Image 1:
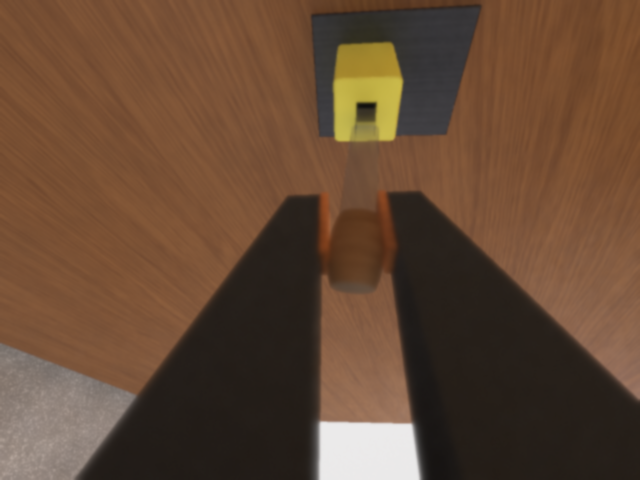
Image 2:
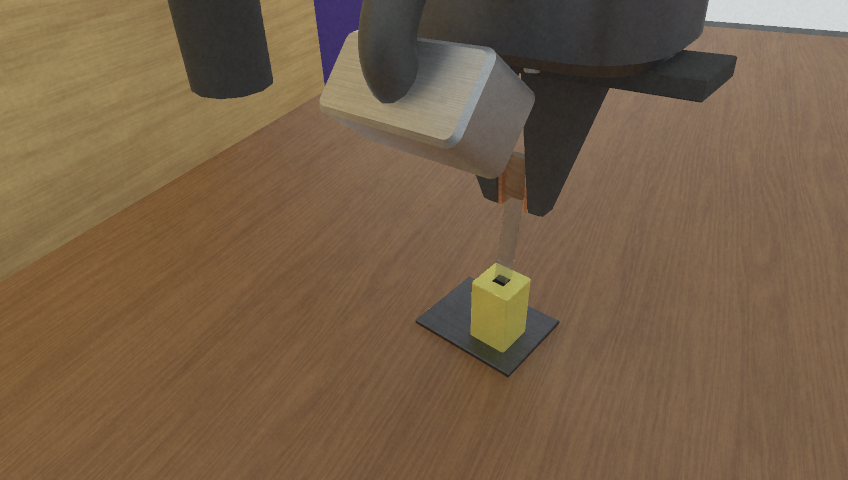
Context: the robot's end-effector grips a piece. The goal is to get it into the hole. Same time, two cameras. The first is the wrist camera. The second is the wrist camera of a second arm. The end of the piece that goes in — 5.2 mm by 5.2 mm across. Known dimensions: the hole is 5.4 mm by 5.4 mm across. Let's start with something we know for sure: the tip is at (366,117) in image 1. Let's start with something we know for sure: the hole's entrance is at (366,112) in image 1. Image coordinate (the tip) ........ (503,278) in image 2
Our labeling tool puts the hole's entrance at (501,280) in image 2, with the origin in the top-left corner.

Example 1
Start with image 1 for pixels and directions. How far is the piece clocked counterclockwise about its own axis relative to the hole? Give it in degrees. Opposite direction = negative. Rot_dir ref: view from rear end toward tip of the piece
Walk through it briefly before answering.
Across its tip, its midline runs from (356,117) to (375,117)
Matched to the hole, that would run from (356,117) to (375,117)
So it's rolled about 0°
Answer: 0
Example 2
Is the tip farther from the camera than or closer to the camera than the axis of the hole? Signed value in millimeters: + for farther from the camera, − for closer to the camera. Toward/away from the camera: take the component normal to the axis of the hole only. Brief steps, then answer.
Image 1: tip at (366,117), hole at (366,112)
Image 2: tip at (503,278), hole at (501,280)
Let g be the gap along the axis, d the offset away from image 1's camera, and s the offset to the right in image 1
s ≈ -0.1 mm
In image 1 it looks 1.3 mm out along the axis: 0.42 g + 0.91 d = 1.3
In image 2 it looks 1.0 mm out along the axis: 0.78 g + 0.57 d + 0.28 s = 1.0
Solving: g = 0.4 mm, d = 1.2 mm
Answer: 1.2
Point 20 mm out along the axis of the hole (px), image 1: (368,151)
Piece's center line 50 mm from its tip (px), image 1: (355,253)
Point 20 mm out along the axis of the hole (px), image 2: (504,240)
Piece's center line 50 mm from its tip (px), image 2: (518,172)
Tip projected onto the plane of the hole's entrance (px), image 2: (503,278)
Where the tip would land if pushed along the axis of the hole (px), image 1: (366,116)
